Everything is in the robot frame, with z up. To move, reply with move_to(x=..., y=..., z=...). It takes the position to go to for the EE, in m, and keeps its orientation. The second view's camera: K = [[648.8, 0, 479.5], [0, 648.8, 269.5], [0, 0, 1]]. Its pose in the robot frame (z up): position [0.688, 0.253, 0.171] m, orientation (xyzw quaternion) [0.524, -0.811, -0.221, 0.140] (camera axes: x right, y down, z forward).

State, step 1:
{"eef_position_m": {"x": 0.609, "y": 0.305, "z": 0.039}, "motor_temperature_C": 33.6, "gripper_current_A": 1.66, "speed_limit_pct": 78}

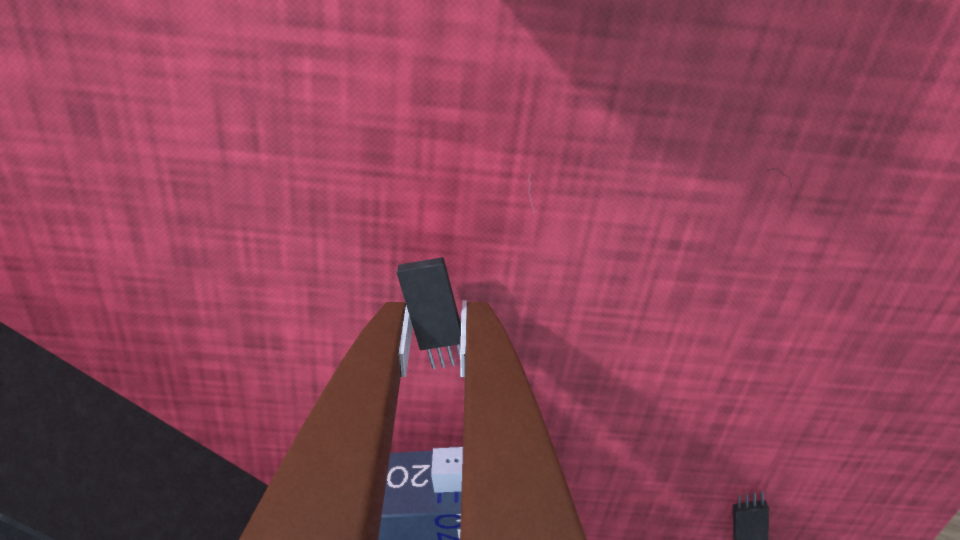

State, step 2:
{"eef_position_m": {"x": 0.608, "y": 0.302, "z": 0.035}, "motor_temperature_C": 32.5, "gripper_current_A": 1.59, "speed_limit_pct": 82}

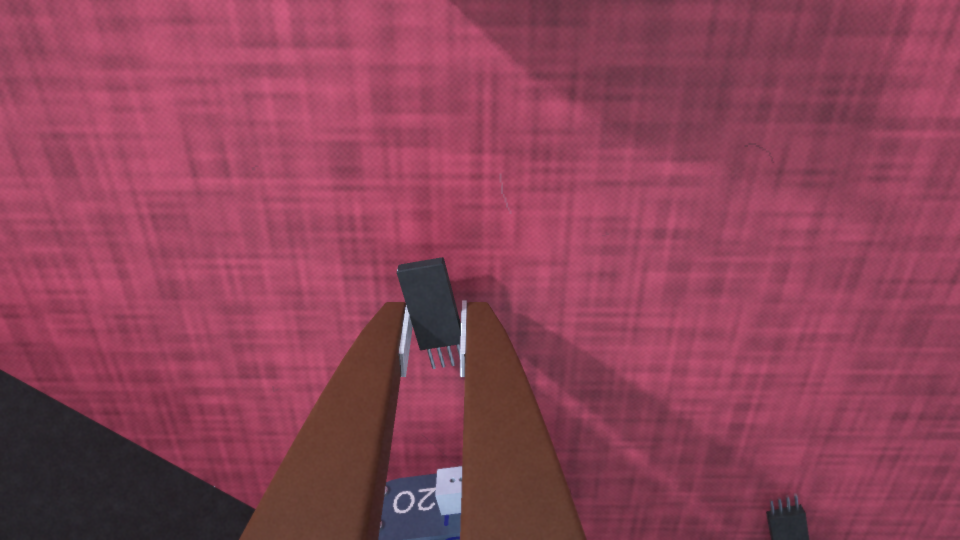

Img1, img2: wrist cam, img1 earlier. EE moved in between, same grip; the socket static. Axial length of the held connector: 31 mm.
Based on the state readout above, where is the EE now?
{"x": 0.608, "y": 0.302, "z": 0.035}

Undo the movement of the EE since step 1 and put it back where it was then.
move_to(x=0.609, y=0.305, z=0.039)

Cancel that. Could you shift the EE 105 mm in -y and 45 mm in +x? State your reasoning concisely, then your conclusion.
Now at {"x": 0.608, "y": 0.302, "z": 0.035}
Move by {"x": 0.045, "y": -0.105, "z": 0.000}
x: 0.608 + 0.045 = 0.653
y: 0.302 - 0.105 = 0.197
z: 0.035 + 0.000 = 0.035
Final answer: move_to(x=0.653, y=0.197, z=0.035)

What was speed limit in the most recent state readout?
82%
